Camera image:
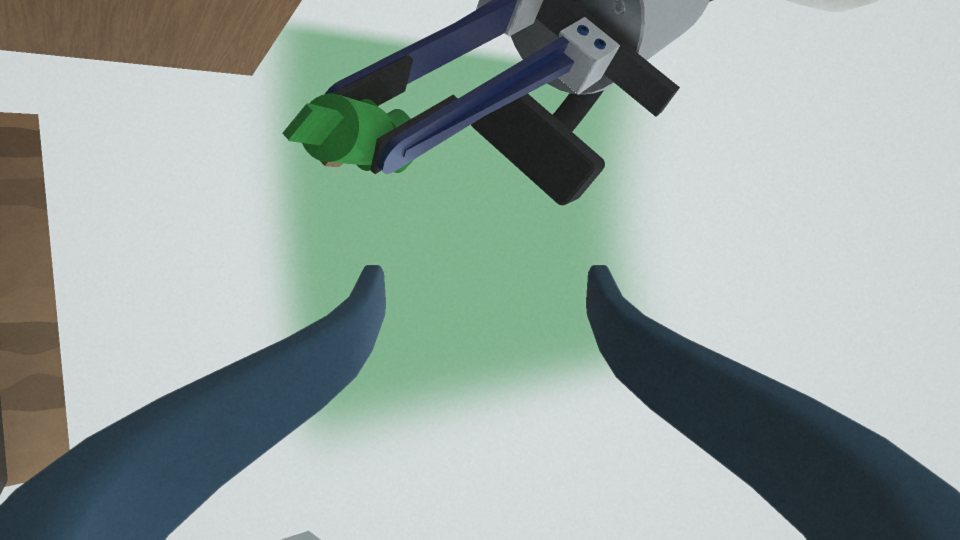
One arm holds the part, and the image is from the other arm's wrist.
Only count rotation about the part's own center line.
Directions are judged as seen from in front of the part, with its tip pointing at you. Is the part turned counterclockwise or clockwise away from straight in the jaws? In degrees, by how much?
6 degrees clockwise
